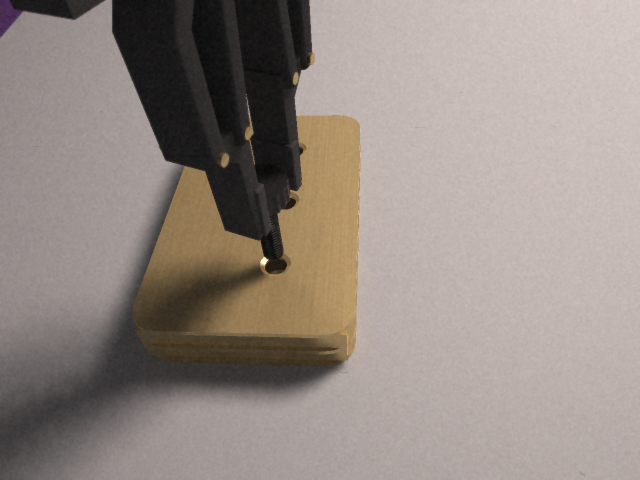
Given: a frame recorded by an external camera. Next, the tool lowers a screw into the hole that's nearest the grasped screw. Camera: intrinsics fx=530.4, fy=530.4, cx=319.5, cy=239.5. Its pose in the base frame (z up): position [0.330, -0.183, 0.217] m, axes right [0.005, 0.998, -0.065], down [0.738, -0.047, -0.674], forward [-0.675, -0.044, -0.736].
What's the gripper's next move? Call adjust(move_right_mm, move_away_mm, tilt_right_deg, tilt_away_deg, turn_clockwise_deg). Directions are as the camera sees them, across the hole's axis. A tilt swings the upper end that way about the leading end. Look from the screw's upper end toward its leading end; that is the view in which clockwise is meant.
adjust(-0.2, -0.3, 0, 0, 0)
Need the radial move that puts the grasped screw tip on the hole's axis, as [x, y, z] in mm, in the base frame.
[0.3, -0.2, 0.0]
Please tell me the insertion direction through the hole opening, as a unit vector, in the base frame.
[0.00, 0.00, -1.00]
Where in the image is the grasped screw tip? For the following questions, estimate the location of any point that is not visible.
(273,253)
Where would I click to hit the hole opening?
(275,264)
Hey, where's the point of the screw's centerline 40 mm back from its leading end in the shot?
(261,191)
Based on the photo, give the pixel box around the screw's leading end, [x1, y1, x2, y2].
[263, 245, 283, 260]
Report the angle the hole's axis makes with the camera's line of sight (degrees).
41 degrees
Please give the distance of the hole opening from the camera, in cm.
26.0 cm
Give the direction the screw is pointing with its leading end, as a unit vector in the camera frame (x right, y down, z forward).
[0.07, 0.67, 0.74]
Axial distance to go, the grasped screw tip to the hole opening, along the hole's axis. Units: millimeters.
8 mm
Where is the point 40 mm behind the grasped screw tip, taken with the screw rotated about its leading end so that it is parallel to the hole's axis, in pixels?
(261,191)
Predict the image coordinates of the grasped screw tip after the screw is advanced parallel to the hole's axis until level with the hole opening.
(275,263)
